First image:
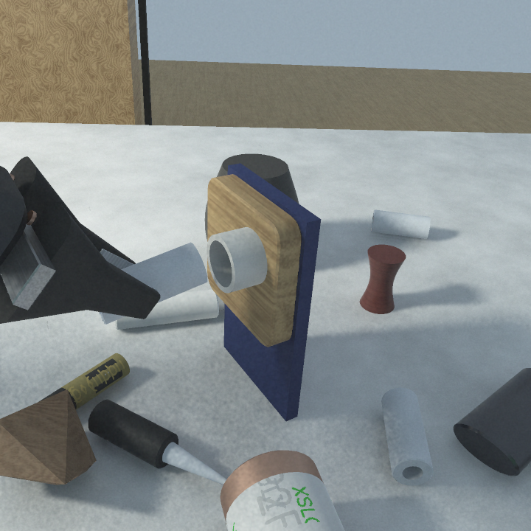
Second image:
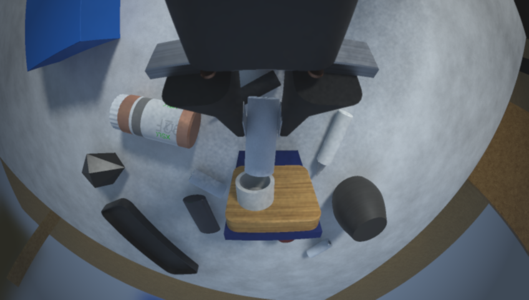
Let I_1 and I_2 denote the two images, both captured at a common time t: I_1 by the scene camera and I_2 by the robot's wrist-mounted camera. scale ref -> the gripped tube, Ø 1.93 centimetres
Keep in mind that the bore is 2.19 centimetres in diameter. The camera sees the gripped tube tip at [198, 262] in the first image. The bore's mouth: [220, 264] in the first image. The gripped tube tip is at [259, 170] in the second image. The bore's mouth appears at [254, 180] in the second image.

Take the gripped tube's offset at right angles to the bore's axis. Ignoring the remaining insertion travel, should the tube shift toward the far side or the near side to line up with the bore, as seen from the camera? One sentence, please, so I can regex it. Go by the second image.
It should shift toward the far side.
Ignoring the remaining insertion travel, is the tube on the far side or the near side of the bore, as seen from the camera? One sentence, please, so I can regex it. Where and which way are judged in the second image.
It is on the near side.
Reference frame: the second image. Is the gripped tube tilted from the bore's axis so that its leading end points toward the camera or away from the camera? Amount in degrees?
Toward, 12°
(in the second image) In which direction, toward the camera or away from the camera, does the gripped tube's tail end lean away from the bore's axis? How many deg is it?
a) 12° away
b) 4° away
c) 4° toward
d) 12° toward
a
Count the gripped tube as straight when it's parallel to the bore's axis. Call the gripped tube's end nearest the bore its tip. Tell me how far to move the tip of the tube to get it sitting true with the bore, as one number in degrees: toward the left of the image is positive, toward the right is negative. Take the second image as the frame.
-4°
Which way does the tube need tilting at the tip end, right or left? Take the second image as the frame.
Right
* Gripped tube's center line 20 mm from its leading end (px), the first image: [156, 279]
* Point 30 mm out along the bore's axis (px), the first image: [158, 280]
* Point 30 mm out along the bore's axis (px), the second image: [253, 141]
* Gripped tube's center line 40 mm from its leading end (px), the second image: [263, 109]
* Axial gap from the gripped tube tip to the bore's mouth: 9.4 mm
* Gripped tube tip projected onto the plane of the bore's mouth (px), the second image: [259, 181]
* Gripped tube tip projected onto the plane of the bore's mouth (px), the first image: [217, 257]
